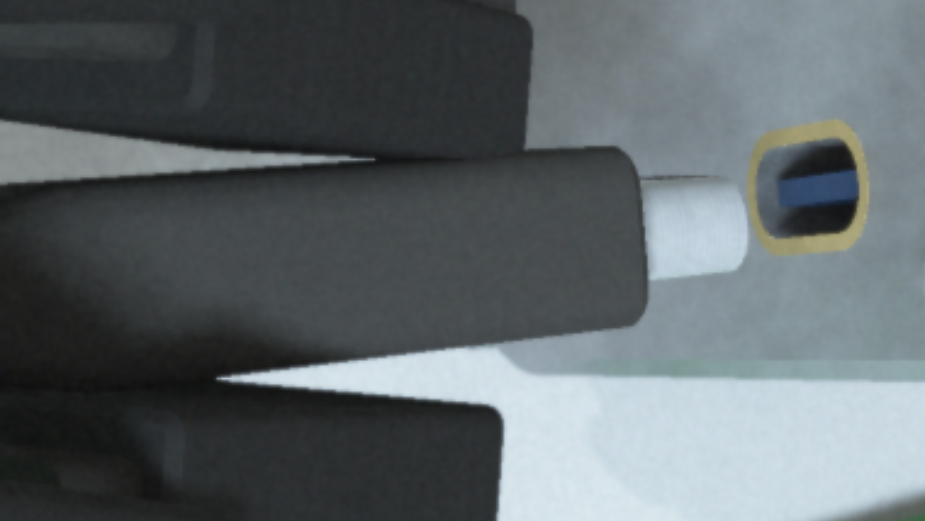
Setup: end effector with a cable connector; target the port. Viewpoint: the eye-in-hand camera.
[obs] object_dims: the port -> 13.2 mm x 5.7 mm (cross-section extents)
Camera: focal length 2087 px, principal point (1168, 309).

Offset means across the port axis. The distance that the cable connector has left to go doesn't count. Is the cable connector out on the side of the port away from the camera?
No

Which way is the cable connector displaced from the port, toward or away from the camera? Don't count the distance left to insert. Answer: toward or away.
toward

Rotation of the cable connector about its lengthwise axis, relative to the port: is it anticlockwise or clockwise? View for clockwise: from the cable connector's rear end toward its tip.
clockwise

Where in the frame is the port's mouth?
(805, 189)

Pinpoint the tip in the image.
(698, 222)

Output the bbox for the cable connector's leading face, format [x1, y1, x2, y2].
[649, 175, 751, 270]

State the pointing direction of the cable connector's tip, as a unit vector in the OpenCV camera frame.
[0.78, -0.11, 0.62]

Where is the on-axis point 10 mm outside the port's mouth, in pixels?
(649, 195)

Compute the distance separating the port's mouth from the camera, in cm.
12.8 cm

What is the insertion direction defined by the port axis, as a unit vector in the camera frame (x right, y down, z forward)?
[0.79, -0.07, 0.61]

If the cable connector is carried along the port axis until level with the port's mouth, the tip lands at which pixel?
(817, 216)

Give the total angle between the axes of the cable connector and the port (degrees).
3°

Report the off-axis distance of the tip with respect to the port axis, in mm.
2 mm
